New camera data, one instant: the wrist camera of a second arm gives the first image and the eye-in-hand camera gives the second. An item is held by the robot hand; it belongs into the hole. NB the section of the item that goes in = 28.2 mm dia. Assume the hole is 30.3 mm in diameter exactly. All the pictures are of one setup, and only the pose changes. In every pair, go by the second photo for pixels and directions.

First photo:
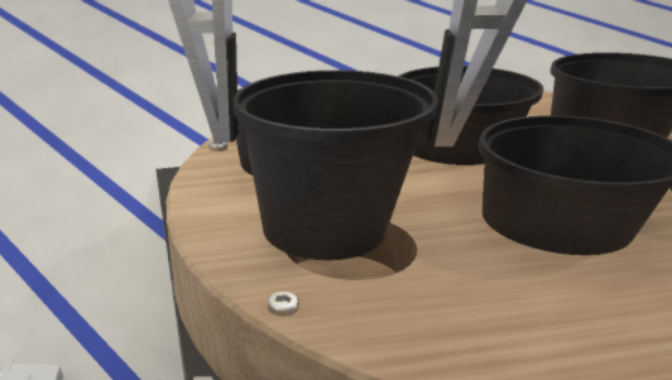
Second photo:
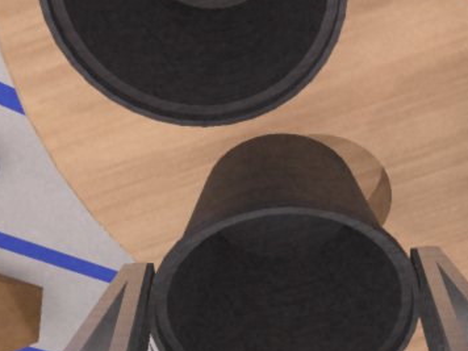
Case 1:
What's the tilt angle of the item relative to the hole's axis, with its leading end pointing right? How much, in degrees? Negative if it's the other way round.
0.0

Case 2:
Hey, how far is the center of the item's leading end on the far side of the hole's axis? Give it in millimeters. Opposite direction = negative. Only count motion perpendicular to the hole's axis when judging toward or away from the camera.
-3

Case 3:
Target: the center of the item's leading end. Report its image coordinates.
[280, 199]

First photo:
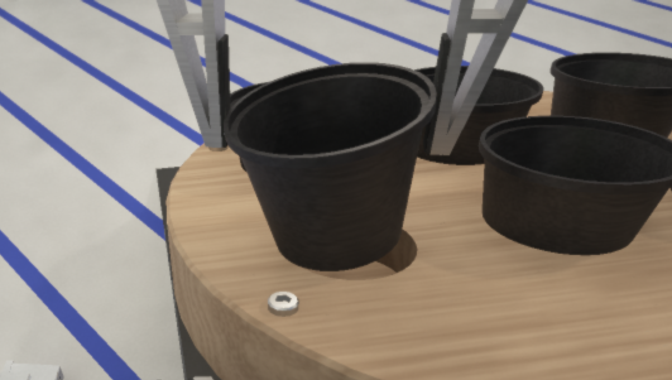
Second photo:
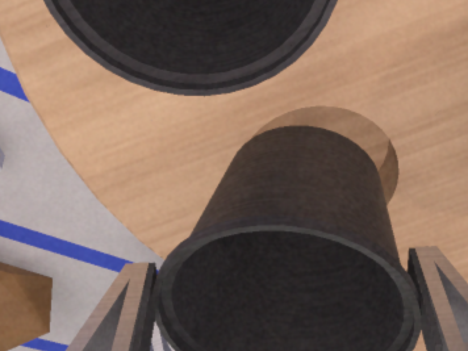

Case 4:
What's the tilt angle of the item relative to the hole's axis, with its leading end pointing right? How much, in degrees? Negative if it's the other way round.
9.1

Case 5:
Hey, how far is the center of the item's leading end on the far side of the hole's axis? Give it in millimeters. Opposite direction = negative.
0

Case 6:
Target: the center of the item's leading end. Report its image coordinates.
[304, 186]

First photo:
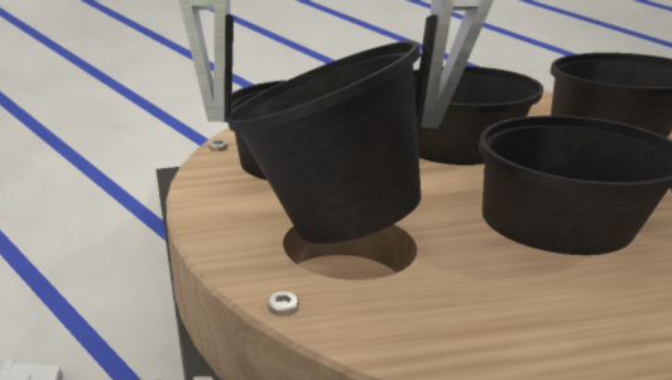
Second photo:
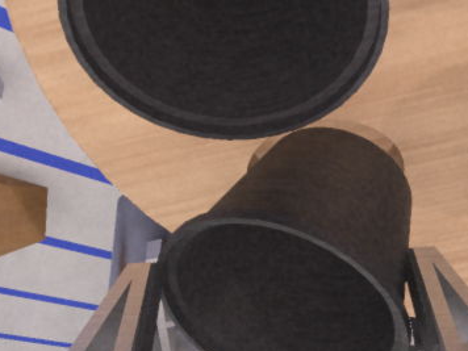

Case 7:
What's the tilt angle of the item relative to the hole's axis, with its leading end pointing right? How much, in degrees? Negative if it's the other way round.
20.1

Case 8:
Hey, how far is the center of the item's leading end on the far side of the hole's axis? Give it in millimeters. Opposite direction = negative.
-3

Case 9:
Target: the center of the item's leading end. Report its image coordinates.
[336, 190]
